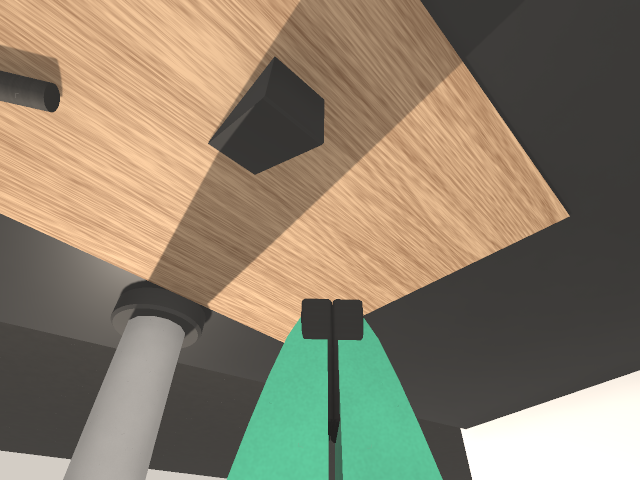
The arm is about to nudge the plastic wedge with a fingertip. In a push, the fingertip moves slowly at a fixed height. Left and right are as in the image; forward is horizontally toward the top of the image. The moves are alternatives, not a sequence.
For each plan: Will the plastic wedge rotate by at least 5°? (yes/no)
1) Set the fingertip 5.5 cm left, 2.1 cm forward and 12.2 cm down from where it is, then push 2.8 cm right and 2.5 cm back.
yes
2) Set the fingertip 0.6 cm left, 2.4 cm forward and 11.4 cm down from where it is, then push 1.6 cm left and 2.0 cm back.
no
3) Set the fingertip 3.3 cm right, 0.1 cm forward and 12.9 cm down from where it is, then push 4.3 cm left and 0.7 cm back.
no
